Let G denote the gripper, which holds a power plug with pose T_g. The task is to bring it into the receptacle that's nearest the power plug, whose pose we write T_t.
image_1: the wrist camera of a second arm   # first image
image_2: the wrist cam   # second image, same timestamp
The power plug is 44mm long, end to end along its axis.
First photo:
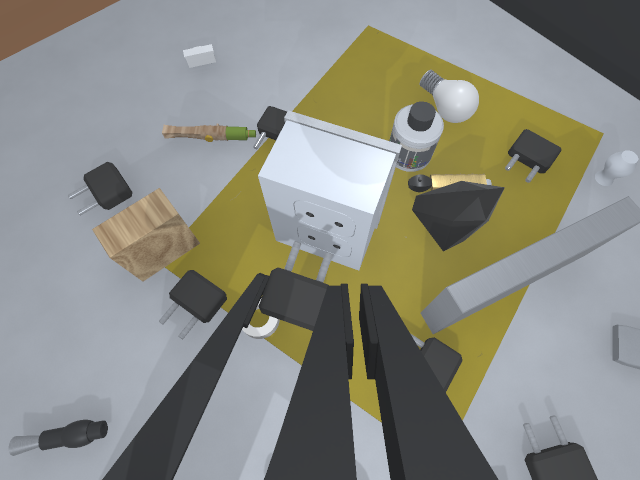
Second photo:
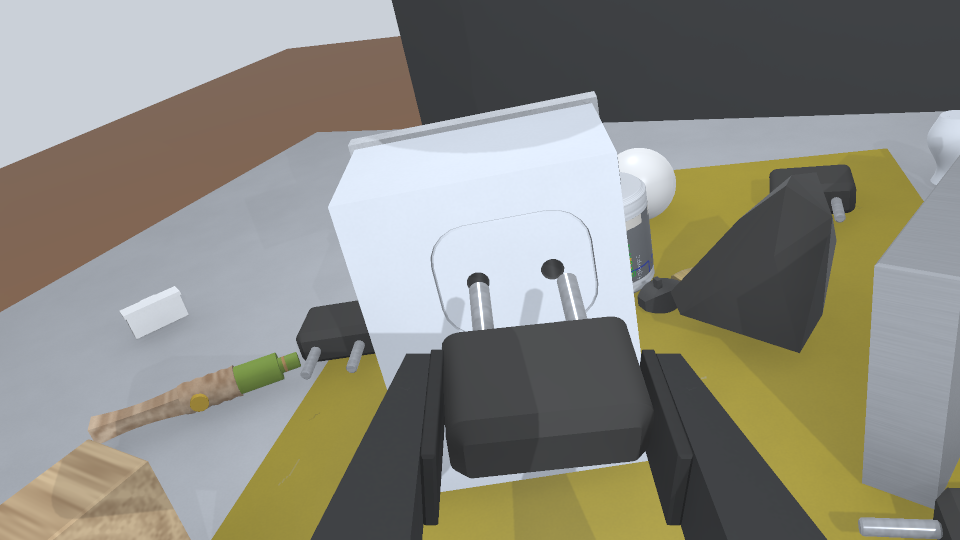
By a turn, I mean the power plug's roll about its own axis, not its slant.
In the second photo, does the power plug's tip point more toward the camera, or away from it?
away
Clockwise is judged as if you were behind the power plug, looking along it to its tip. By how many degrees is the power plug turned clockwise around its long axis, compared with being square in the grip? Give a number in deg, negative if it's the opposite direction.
-4.3
